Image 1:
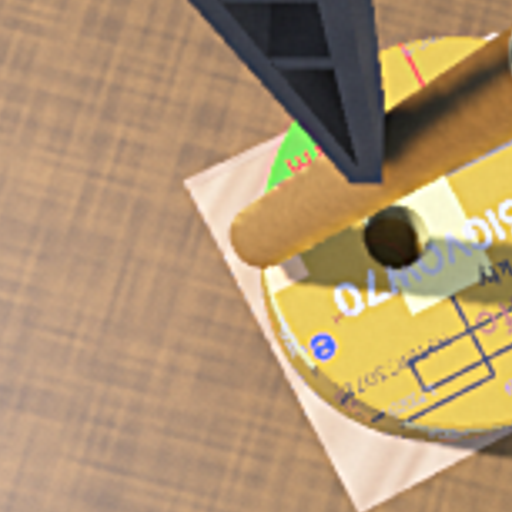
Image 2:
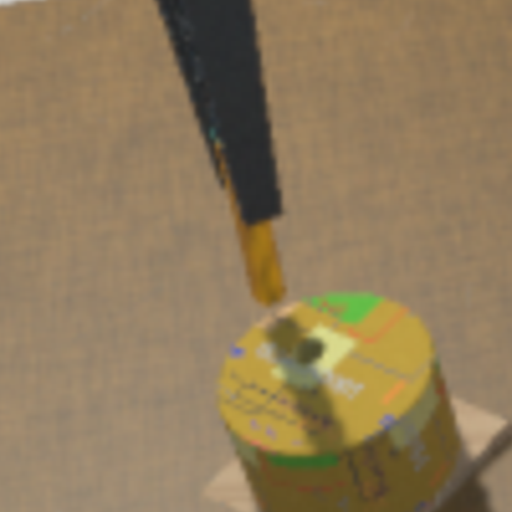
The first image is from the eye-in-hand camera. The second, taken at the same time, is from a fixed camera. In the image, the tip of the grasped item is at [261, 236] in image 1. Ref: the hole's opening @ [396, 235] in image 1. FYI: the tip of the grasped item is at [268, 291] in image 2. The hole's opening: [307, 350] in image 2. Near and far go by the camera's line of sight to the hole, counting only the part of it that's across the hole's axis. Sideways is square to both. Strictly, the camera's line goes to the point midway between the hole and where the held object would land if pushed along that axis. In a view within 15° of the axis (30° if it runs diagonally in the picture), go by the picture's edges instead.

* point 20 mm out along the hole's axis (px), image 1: [414, 199]
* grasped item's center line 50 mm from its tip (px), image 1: [457, 118]
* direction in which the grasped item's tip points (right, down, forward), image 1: [-0.42, 0.17, 0.89]
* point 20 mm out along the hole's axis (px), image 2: [284, 287]
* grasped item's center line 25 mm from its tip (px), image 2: [255, 234]
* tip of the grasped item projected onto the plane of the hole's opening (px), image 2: [275, 310]
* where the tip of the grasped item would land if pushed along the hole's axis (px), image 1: [261, 245]
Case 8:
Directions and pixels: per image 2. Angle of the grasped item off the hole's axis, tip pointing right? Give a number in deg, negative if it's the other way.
-3
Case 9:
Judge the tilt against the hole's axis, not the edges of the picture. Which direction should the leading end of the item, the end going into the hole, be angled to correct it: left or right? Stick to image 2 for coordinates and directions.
right
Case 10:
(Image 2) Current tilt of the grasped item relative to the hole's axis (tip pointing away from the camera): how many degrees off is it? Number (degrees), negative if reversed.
17
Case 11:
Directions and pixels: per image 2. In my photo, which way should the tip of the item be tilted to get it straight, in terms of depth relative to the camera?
Toward the camera
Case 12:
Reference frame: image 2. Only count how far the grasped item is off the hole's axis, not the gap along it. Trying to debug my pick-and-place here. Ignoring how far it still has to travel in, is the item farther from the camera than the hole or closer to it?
Farther
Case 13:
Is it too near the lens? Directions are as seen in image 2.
No
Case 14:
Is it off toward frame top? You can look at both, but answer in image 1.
No
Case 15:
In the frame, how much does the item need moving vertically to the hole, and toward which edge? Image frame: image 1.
1.5 mm, toward the top edge
